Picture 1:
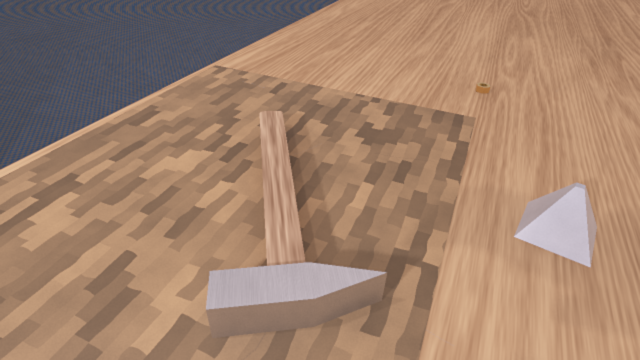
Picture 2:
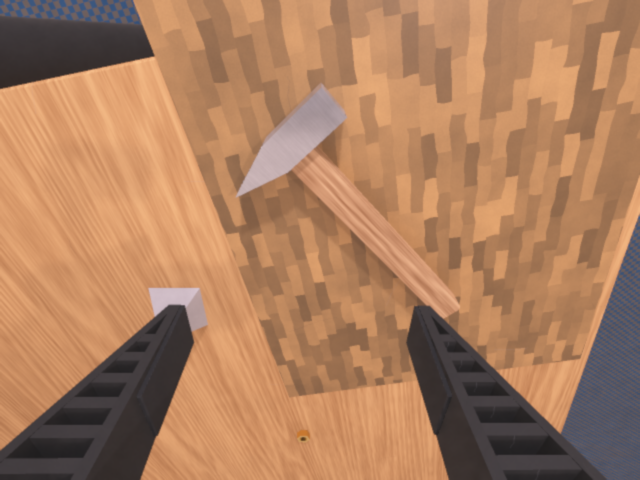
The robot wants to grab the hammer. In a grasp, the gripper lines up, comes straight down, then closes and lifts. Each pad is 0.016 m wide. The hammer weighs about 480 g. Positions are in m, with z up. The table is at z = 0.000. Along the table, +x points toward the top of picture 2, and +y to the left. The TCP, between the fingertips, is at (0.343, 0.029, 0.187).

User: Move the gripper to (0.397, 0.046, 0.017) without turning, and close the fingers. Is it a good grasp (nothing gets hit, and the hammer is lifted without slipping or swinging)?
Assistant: No.
